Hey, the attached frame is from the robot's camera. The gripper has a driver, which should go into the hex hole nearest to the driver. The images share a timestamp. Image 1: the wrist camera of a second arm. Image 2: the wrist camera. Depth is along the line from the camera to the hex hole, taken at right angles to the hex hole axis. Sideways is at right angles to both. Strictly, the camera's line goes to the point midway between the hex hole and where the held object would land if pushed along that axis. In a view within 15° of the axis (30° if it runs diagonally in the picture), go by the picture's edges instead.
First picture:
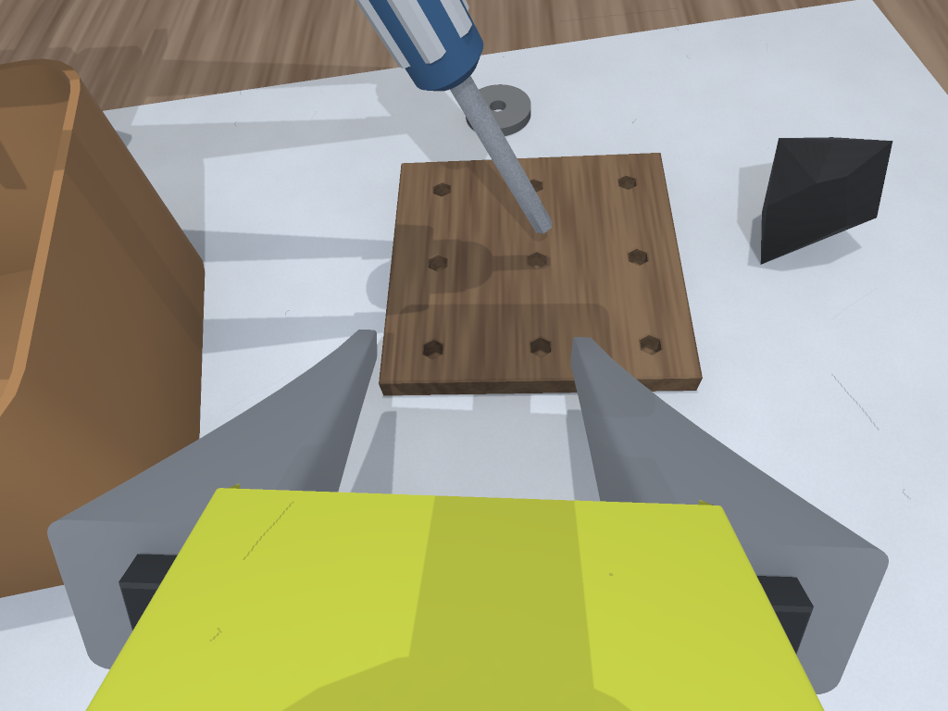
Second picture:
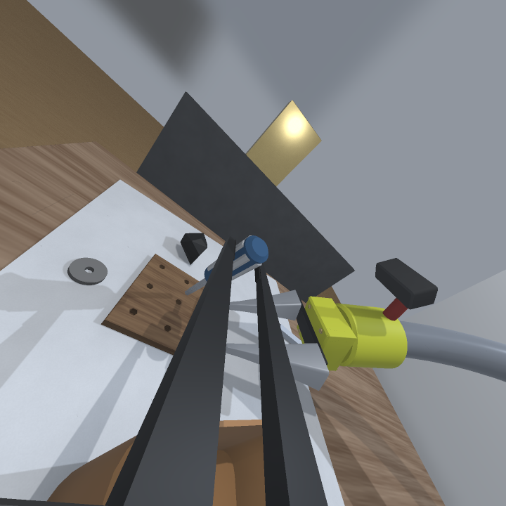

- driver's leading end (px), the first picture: (544, 227)
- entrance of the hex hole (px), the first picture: (536, 259)
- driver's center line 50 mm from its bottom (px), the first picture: (470, 100)
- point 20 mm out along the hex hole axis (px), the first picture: (538, 217)
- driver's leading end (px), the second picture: (187, 292)
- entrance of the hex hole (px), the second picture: (178, 301)
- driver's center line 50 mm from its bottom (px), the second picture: (208, 279)
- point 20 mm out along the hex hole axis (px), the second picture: (189, 291)
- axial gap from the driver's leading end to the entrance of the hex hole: 16 mm
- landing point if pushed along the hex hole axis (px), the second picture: (179, 300)
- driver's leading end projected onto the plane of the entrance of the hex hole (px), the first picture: (542, 259)
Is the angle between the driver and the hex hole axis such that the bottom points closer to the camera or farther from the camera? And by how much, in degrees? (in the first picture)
closer, 1 degree
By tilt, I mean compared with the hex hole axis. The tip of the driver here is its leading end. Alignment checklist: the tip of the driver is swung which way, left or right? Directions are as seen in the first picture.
right
